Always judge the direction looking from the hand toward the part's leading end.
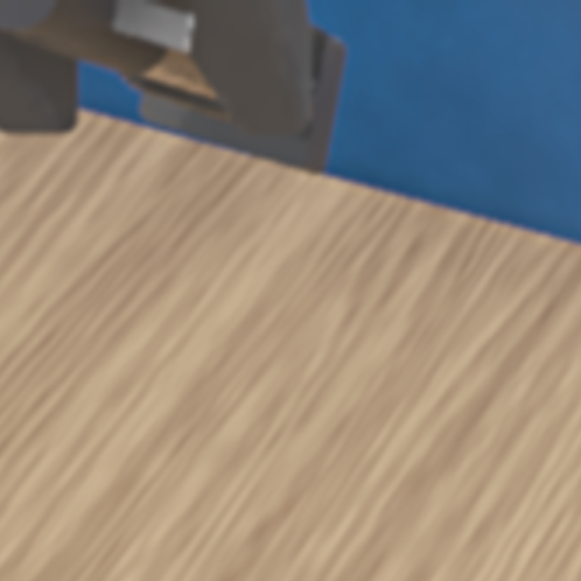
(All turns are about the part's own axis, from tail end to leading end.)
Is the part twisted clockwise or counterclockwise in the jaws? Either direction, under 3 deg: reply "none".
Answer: Clockwise
